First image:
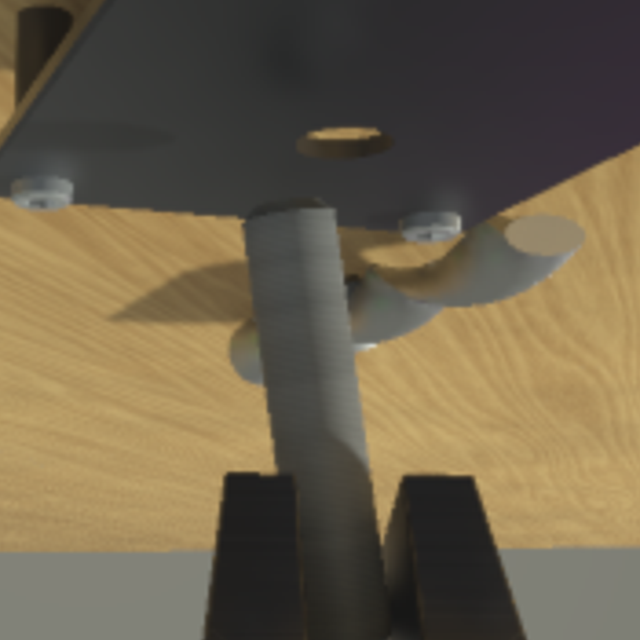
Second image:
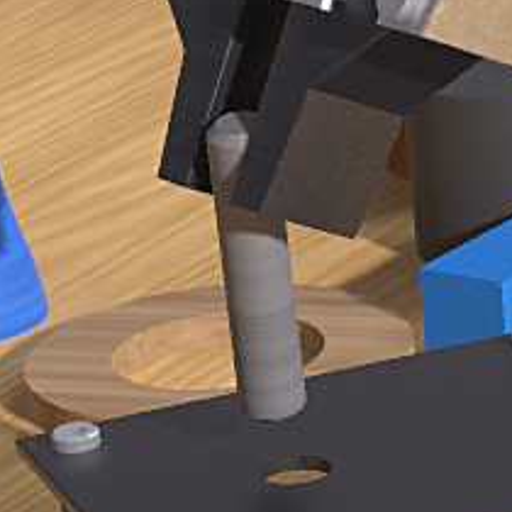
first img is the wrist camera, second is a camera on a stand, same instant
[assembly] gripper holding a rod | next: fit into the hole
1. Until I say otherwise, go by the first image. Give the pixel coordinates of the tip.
(285, 203)

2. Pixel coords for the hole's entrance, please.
(343, 144)

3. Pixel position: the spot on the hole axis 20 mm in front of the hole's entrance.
(347, 394)

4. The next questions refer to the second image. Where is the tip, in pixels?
(273, 410)

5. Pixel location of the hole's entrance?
(295, 469)

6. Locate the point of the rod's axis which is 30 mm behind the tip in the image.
(244, 165)

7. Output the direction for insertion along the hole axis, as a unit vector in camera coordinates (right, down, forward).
[0.11, 0.95, 0.29]

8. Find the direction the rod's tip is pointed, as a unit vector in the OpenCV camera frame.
[0.12, 0.88, 0.46]

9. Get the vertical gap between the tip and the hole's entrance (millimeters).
5 mm

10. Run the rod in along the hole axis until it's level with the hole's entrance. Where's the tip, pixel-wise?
(277, 455)

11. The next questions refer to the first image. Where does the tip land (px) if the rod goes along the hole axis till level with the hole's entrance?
(285, 139)

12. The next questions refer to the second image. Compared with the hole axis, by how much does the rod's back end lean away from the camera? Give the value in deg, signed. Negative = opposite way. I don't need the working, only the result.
-11

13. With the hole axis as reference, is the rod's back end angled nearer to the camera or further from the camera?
nearer

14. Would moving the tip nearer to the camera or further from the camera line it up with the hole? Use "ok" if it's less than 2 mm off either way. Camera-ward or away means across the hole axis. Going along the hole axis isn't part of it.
nearer

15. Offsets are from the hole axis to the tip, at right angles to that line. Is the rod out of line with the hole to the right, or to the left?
left

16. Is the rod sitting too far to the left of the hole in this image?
Yes

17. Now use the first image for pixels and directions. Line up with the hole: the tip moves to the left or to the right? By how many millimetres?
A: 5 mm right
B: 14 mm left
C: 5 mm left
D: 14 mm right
A

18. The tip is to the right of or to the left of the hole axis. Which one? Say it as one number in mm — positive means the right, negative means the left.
-5
